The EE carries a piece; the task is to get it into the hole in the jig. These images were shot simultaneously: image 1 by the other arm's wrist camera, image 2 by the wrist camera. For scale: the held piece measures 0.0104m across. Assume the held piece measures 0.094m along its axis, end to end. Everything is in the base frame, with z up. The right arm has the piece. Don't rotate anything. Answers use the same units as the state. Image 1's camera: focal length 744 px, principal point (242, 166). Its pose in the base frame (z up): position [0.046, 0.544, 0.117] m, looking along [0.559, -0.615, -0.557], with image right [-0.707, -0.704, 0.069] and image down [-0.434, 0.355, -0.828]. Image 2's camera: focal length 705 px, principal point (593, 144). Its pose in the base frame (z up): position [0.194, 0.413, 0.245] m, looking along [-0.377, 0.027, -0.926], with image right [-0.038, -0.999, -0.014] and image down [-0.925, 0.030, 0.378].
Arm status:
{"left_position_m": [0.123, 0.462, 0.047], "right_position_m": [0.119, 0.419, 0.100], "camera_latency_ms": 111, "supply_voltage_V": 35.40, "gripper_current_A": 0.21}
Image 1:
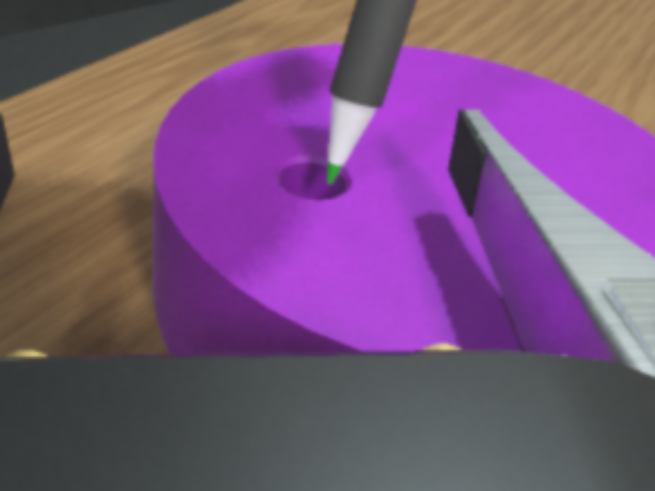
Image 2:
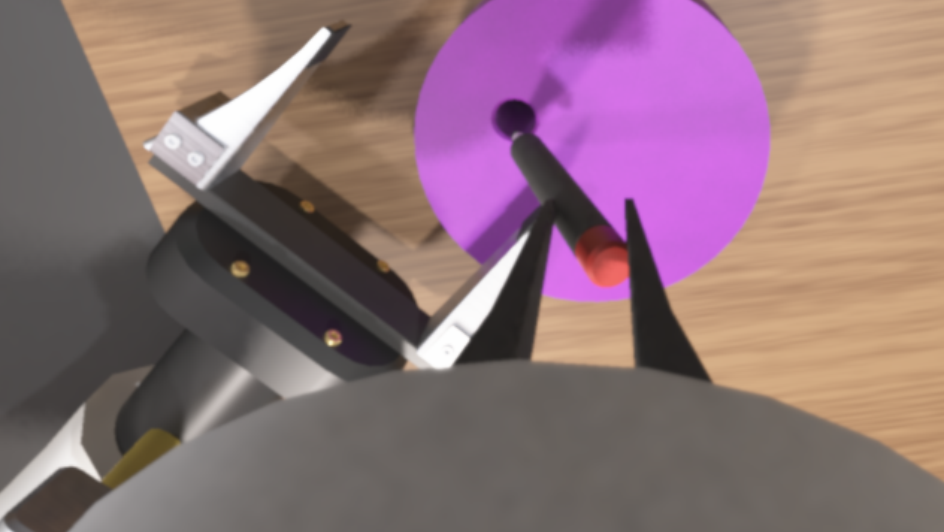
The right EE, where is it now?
[0.119, 0.419, 0.100]
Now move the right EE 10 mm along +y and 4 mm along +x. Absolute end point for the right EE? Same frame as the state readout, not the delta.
[0.123, 0.429, 0.100]
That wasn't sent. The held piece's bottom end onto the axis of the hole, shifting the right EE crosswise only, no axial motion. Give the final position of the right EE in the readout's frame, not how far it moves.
[0.123, 0.419, 0.100]
